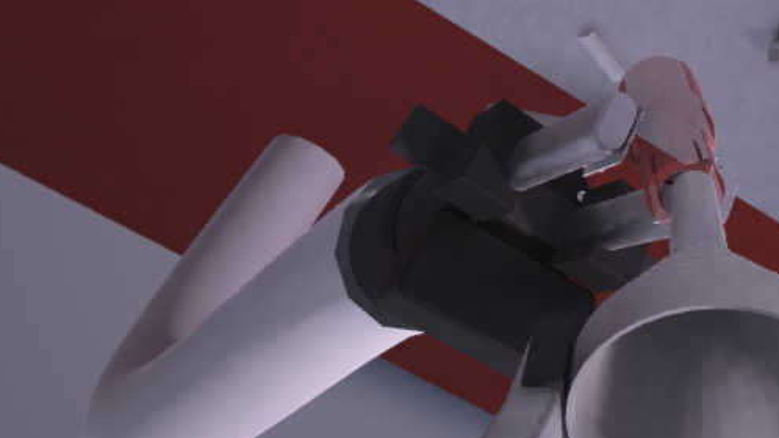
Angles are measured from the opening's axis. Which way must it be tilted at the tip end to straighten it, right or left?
left
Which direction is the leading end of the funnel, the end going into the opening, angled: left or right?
right
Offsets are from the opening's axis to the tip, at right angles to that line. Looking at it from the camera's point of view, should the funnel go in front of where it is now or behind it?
behind
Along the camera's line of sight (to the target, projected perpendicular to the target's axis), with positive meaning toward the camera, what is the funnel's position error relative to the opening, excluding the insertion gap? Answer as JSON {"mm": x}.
{"mm": 7.7}
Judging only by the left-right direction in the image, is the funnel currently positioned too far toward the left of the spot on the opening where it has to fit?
No
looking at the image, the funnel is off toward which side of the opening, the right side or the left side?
the right side
